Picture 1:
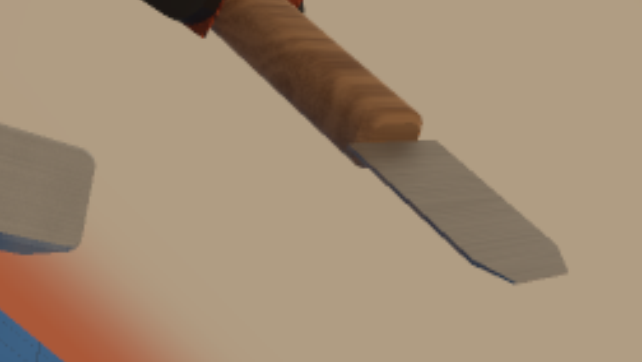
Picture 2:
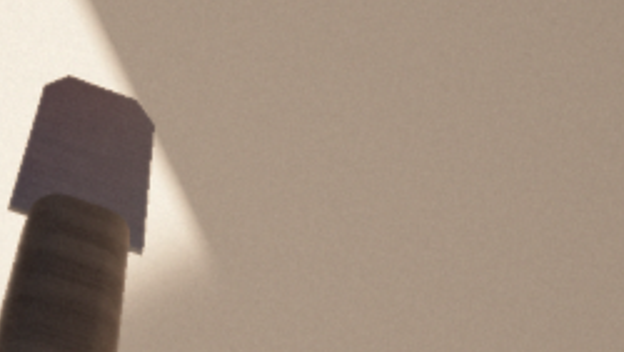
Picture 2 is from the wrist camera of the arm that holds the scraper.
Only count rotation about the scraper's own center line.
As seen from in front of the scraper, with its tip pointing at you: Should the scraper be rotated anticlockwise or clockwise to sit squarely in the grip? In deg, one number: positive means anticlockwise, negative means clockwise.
-20

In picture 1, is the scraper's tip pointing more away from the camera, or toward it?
Toward

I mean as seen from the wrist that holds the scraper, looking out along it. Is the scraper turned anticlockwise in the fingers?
No

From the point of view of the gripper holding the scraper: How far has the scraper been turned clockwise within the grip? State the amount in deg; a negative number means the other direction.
+20
